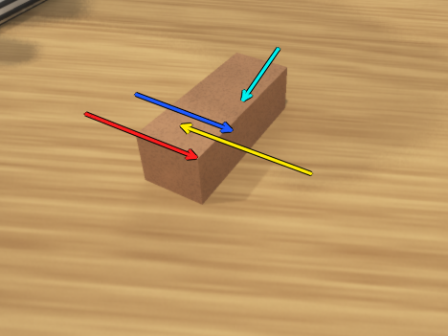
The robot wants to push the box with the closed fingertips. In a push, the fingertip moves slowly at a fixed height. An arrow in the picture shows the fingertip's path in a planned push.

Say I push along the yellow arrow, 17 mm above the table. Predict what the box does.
It slides, and turns clockwise by about 40° (seen from above).
